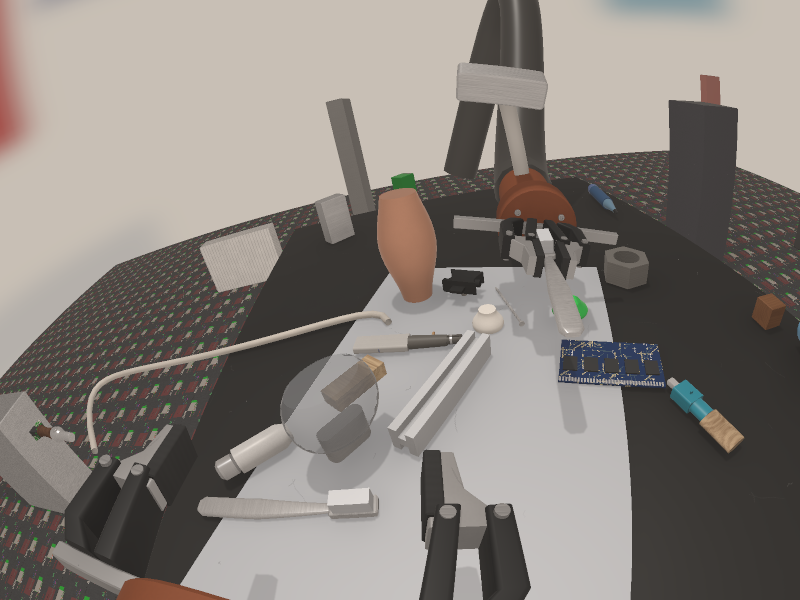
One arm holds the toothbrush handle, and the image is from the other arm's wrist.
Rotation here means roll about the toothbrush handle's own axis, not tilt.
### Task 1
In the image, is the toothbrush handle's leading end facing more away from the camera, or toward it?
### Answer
Toward
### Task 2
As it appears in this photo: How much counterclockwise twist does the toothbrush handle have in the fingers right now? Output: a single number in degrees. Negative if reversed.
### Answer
10
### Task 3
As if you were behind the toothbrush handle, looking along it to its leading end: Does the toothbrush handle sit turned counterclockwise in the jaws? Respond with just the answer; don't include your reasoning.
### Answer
No
